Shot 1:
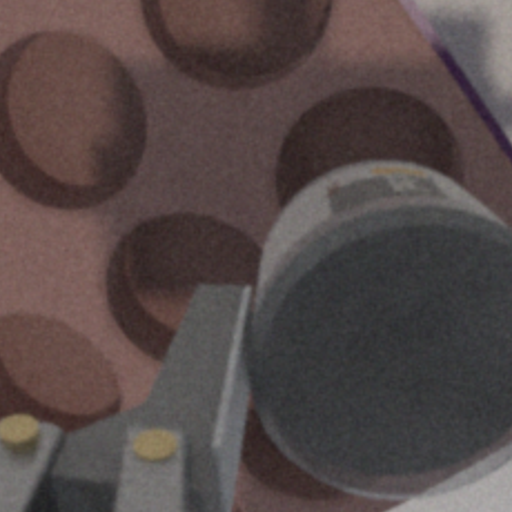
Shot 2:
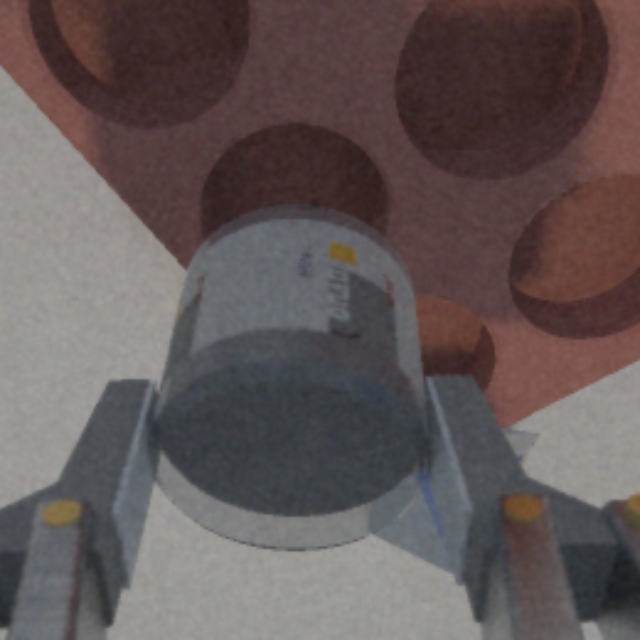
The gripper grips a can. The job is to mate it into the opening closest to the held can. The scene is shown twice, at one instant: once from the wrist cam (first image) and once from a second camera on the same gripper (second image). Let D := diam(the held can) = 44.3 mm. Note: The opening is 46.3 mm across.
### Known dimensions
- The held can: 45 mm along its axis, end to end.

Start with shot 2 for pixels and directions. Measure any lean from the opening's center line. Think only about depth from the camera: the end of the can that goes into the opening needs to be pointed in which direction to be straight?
Away from the camera
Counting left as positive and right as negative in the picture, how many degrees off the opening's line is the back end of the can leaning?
3°
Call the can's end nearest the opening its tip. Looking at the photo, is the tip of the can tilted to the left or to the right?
To the right.
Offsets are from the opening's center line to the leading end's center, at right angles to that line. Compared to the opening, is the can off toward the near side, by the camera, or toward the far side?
Toward the near side, 5 mm.
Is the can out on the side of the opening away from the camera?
No
